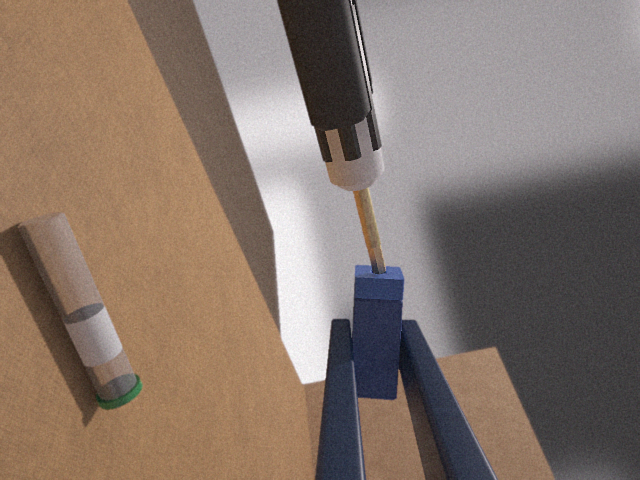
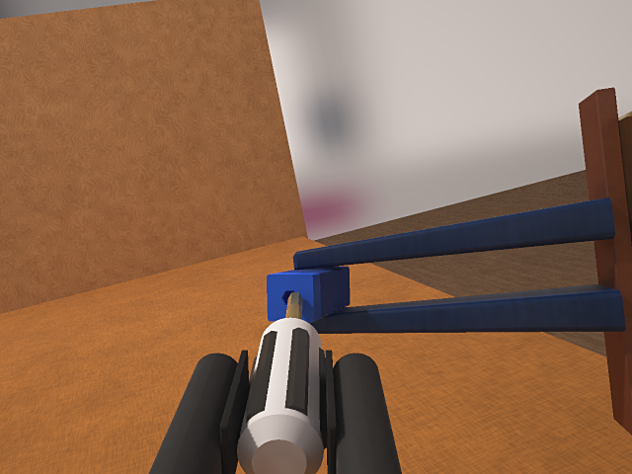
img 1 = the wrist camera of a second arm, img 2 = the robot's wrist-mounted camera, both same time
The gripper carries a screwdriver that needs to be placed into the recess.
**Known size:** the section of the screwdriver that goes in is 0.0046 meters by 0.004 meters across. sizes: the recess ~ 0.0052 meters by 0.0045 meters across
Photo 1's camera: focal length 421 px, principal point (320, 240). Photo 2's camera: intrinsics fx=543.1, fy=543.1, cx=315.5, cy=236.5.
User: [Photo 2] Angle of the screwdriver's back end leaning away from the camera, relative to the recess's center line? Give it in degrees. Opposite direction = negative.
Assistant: -15
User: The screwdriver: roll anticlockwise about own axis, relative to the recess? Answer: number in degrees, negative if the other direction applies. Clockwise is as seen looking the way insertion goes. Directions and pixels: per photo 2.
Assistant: -4
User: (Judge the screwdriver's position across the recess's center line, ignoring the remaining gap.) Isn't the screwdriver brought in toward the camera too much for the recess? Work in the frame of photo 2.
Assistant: Yes
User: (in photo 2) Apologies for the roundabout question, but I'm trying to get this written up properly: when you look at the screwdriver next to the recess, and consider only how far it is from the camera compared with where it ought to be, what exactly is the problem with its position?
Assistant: It's too close to the camera
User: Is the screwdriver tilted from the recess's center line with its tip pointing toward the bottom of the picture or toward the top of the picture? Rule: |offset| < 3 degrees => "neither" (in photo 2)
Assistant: Up
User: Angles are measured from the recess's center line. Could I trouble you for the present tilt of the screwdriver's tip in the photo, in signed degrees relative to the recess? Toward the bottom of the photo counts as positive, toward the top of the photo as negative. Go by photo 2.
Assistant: -20°
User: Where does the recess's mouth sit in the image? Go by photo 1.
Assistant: (378, 271)
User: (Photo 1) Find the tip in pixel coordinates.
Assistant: (379, 270)
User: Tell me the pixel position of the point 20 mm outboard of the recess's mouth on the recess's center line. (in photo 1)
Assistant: (381, 209)
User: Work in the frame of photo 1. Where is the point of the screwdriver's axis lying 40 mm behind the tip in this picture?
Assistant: (351, 151)
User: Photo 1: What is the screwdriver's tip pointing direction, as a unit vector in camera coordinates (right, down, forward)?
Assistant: [0.26, 0.85, 0.47]
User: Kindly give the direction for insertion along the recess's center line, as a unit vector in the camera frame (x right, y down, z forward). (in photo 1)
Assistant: [-0.02, 0.98, 0.19]
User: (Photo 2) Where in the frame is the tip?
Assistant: (295, 298)
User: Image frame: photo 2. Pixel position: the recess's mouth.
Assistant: (289, 298)
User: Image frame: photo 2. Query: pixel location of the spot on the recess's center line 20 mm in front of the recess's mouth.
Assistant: (262, 306)
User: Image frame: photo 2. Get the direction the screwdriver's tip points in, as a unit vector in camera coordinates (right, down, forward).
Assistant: [0.00, -0.26, 0.97]
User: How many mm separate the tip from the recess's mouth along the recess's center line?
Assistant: 0.9 mm
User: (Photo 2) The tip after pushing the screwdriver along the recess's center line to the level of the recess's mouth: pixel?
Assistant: (296, 297)
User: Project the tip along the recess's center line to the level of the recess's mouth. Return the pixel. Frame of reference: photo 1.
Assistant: (379, 273)
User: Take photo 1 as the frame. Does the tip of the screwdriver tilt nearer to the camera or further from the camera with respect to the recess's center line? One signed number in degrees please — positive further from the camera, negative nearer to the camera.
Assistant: 21
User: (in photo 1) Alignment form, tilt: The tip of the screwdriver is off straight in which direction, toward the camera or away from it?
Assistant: The tip is off straight by 21° away from the camera.
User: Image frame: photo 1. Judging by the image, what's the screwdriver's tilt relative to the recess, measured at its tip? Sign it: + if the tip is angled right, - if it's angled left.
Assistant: 13°
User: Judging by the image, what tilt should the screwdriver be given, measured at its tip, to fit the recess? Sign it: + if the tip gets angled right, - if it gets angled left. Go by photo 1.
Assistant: -13°
